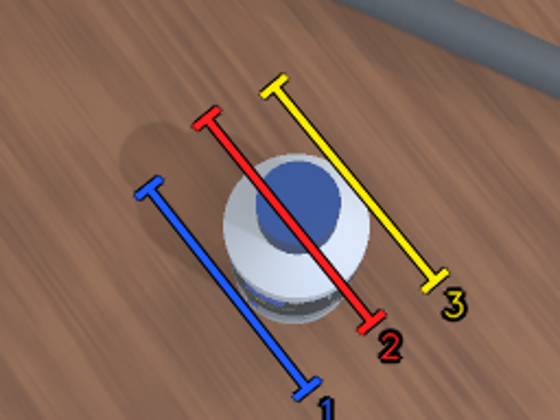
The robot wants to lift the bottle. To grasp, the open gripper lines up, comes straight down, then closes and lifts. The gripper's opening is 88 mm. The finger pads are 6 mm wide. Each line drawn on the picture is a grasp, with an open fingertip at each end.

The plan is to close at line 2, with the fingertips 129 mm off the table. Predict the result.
It's held firmly, and lifts cleanly.
